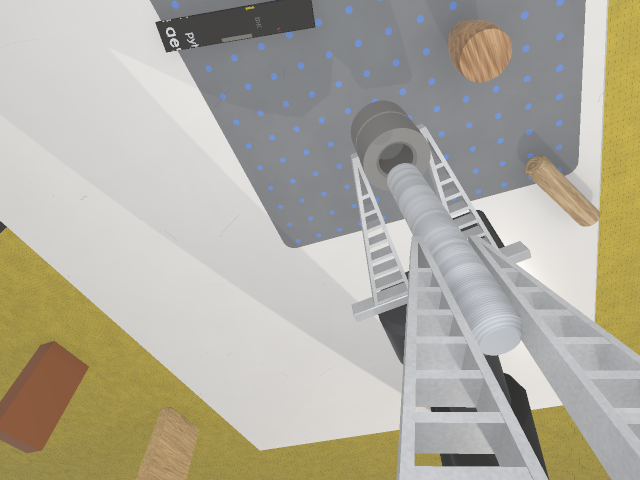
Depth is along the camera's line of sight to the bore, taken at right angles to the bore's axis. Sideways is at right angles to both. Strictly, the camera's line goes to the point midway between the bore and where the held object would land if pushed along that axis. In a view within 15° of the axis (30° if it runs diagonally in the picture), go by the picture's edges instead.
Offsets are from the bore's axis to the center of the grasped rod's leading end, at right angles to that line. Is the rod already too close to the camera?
No

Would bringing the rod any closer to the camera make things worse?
No

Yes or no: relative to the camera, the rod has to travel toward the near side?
Yes

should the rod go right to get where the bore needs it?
yes

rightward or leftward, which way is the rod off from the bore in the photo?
leftward

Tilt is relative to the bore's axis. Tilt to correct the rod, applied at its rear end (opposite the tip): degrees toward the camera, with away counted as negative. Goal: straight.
-2°

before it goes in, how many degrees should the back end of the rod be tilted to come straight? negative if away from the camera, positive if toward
-2°
